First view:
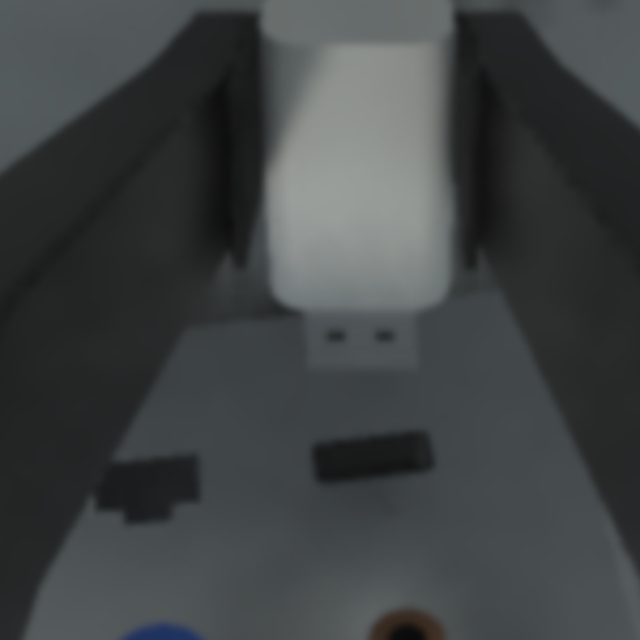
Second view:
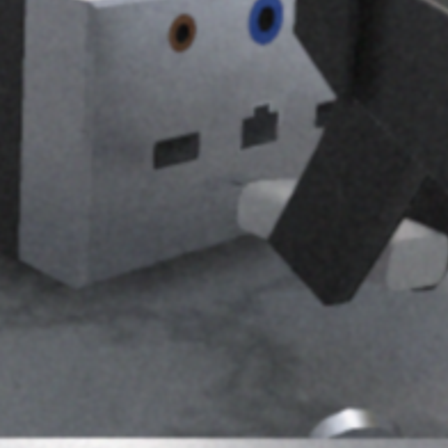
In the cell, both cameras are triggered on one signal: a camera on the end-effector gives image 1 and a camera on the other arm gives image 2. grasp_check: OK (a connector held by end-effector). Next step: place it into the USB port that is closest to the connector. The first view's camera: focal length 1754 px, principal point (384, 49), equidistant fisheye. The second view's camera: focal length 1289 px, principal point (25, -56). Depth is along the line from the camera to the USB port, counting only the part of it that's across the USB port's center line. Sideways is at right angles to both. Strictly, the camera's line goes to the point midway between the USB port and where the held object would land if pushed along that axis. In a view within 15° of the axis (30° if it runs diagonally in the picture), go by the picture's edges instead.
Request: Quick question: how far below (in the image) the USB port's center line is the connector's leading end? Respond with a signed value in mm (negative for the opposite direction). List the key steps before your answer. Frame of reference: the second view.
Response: Leading end at (223, 185), USB port at (176, 150)
Gap along the axis ≈ 13.4 mm
Pushed straight in, it lands at (177, 167)
Its miss has a component of 16.0 px down in the image
Scale that way ≈ 4.76 px/mm
Offset = 16.0 / 4.76 = 3.4 mm
Final answer: 3.4
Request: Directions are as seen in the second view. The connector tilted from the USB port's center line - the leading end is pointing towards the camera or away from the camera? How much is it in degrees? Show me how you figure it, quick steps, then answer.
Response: If it were straight, the connector would be seen about 51° from end-on
It's seen about 50° from end-on
Its tail end leans 51 - 50 = 1° towards the camera, so its leading end points away from the camera
Final answer: away, 1°
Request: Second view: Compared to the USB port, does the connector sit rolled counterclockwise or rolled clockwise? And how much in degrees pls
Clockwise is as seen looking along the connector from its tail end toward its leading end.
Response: clockwise, 8°
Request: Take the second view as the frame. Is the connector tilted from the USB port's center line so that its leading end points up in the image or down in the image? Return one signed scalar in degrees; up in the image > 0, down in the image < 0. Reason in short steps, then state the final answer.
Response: Leading end at (223, 185)
30 mm back along its center line: (341, 231)
If it were straight, that would be at (343, 231)
The difference has a component of 1.0 px down in the image
At about 5.43 px/mm, that's 1.0 / 5.43 = 0.2 mm
Its tail end leans asin(0.2 / 30) = 0° that way
Final answer: 0
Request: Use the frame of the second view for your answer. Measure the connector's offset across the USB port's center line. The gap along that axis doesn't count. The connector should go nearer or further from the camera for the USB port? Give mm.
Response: Nearer, 2.0 mm.
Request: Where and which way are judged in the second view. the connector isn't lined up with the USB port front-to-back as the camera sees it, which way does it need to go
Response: forward, toward the camera
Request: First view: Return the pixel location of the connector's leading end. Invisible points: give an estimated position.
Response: (361, 355)
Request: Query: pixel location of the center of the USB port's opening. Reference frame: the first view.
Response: (372, 457)
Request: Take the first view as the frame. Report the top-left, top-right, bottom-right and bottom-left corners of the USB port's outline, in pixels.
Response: (316, 447), (422, 434), (429, 466), (321, 480)
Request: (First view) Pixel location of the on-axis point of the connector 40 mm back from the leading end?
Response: (357, 73)
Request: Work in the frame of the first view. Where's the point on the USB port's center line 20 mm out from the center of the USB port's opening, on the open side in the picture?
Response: (368, 340)
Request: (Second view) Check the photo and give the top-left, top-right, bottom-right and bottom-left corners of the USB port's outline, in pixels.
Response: (156, 144), (197, 134), (196, 156), (155, 166)
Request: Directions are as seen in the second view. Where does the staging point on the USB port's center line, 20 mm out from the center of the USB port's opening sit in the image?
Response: (248, 176)
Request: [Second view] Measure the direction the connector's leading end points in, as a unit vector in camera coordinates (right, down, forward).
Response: [-0.61, -0.14, 0.78]
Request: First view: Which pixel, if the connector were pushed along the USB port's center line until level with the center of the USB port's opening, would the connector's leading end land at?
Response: (364, 432)
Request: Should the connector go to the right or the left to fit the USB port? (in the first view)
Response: It should go to the right.
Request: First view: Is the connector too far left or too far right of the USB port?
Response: left
